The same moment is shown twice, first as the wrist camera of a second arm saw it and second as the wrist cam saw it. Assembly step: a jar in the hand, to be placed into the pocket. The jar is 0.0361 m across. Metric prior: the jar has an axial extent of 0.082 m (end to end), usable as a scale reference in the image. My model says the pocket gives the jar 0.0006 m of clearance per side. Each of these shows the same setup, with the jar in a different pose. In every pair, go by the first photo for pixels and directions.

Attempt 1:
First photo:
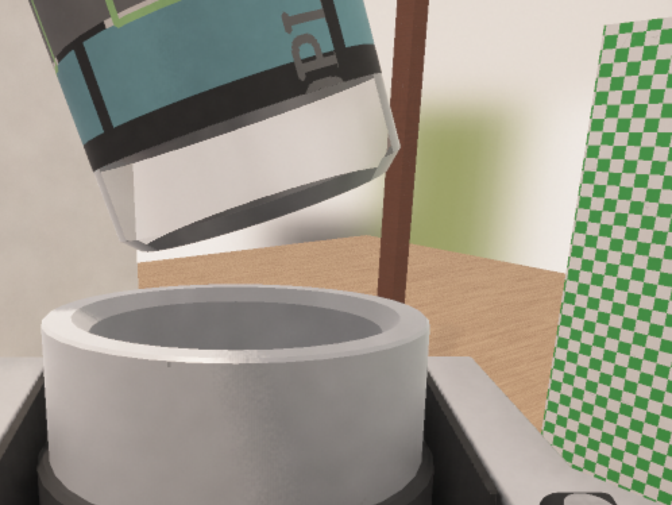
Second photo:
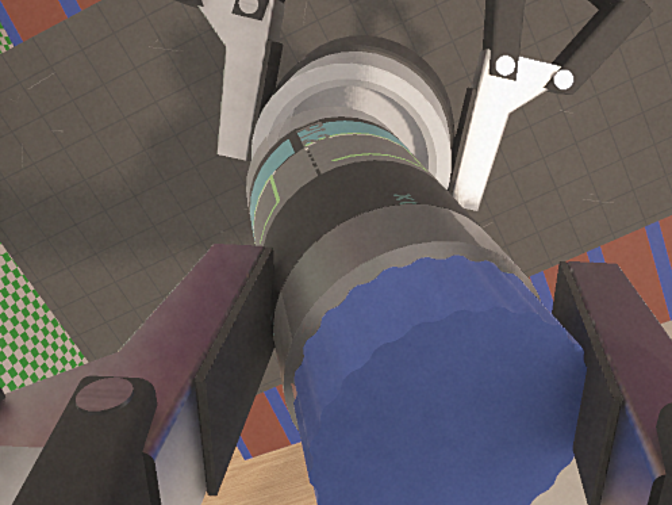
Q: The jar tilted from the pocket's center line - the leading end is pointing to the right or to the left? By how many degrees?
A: Right, 18.3 degrees
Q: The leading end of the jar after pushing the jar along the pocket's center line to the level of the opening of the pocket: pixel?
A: [260, 309]
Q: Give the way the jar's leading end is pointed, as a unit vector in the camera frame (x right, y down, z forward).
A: [0.31, 0.92, 0.25]

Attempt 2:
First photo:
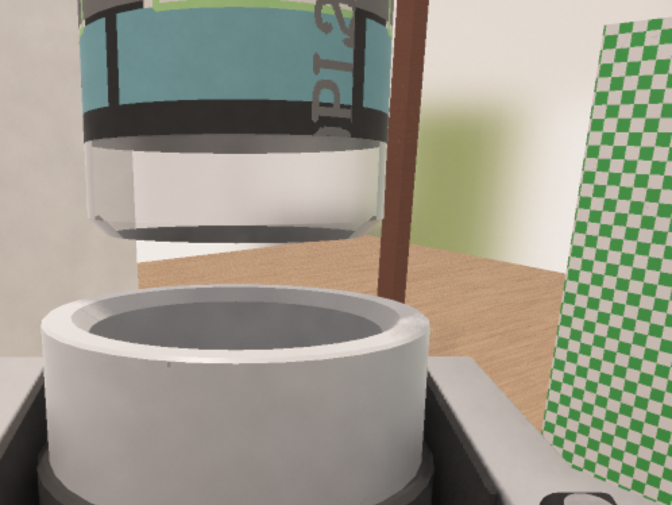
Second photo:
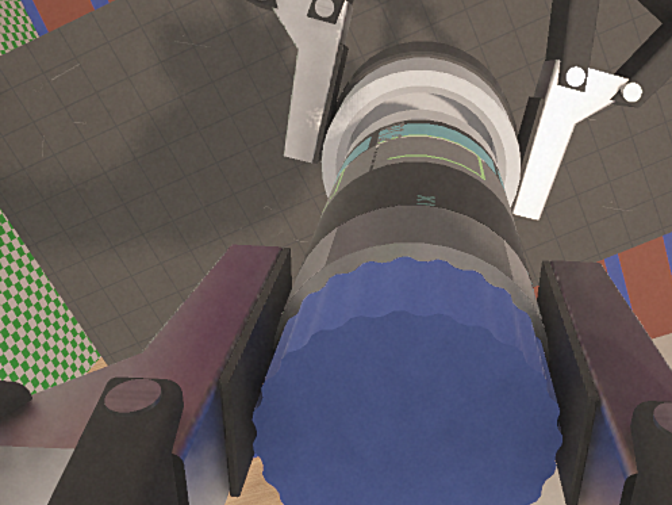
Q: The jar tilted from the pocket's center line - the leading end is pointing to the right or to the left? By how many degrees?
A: 0.0 degrees
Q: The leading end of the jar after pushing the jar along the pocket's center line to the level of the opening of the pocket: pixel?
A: [235, 310]
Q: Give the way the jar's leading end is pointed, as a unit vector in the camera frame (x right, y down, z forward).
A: [0.00, 0.98, 0.21]
